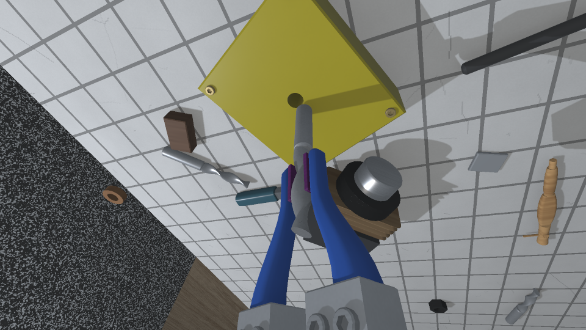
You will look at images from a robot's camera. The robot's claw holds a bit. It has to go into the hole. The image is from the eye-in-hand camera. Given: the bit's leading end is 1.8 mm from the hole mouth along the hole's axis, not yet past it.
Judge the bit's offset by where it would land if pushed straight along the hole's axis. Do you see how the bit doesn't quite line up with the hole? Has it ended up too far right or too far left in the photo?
It's ended up too far right.
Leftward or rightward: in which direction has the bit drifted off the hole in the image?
Rightward
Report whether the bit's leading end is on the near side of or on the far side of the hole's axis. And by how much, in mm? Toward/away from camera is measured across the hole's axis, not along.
Far side, 3.1 mm
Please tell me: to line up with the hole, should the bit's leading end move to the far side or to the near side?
Near side
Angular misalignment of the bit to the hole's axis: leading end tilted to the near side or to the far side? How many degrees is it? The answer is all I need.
Near side, 1.3°
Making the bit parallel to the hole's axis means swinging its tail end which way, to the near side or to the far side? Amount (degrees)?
Near side, 1.3°
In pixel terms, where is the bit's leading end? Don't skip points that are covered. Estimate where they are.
(304, 110)
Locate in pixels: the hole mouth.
(295, 100)
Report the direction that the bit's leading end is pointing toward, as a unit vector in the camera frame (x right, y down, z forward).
[0.04, -0.69, 0.73]
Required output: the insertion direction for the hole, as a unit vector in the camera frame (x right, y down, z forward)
[0.15, -0.64, 0.75]
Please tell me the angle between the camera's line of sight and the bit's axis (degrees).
31.4°
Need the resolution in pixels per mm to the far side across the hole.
1.8
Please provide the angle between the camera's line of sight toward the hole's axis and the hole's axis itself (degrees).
27.7°
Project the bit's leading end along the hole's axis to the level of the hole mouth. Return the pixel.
(304, 108)
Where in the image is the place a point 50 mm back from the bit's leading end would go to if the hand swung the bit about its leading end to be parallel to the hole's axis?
(288, 174)
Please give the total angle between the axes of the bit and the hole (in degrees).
6.9°
